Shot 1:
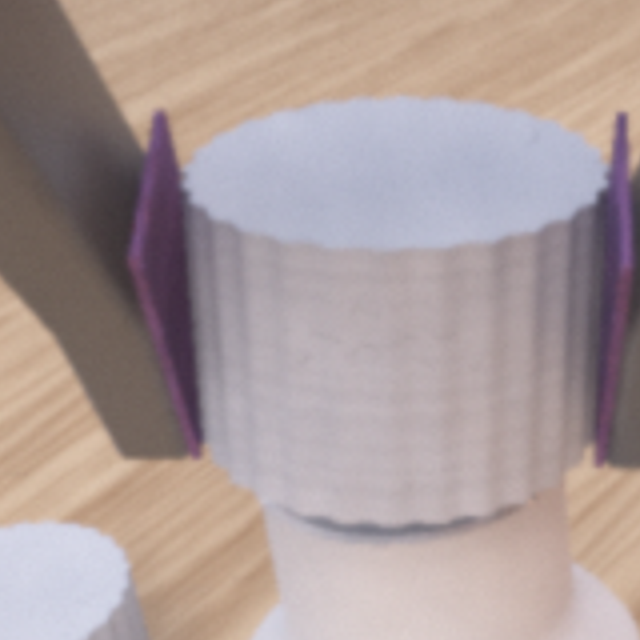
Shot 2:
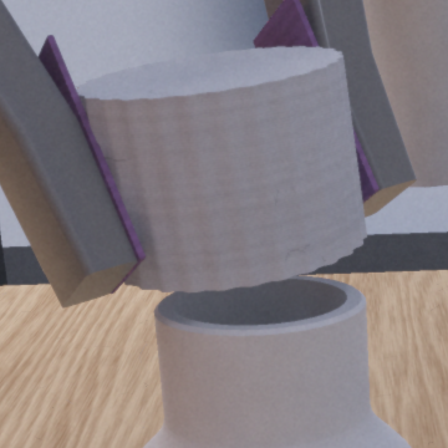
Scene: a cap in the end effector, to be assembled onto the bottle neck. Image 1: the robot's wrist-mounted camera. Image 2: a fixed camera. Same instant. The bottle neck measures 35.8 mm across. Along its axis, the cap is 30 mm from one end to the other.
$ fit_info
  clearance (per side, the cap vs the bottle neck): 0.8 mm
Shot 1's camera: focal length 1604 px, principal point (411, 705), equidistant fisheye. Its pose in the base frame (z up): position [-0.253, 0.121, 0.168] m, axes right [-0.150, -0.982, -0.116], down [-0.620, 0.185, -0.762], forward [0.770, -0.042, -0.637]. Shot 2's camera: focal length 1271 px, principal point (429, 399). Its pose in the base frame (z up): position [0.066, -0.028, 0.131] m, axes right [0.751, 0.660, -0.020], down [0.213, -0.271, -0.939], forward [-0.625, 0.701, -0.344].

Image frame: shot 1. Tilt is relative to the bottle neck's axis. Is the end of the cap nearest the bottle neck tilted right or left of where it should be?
left
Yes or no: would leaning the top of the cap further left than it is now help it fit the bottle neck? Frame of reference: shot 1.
yes
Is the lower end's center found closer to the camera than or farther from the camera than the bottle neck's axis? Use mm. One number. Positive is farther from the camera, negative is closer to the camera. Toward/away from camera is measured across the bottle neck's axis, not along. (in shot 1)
-5
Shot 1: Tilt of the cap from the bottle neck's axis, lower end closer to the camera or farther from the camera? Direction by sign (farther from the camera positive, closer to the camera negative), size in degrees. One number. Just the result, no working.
1
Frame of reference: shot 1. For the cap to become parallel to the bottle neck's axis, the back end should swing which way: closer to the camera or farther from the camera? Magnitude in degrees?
1 degree farther
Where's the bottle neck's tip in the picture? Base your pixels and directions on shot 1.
(408, 452)
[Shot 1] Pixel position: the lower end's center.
(399, 417)
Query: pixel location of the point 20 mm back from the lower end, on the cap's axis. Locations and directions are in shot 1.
(396, 253)
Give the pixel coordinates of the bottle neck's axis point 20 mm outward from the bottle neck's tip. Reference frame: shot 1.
(387, 298)
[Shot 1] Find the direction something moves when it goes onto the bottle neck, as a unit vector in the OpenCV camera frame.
[0.12, 0.76, 0.64]
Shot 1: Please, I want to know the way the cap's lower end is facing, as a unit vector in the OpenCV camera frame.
[0.01, 0.76, 0.65]
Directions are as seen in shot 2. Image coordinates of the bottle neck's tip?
(260, 300)
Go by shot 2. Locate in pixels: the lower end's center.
(241, 249)
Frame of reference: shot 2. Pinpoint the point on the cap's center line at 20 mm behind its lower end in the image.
(220, 132)
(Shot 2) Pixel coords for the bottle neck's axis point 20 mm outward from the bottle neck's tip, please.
(252, 182)
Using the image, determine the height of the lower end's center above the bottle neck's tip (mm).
8
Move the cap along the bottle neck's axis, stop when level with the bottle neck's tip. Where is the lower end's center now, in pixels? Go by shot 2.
(244, 294)
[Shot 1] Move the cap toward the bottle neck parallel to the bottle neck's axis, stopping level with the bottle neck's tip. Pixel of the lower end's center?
(407, 477)
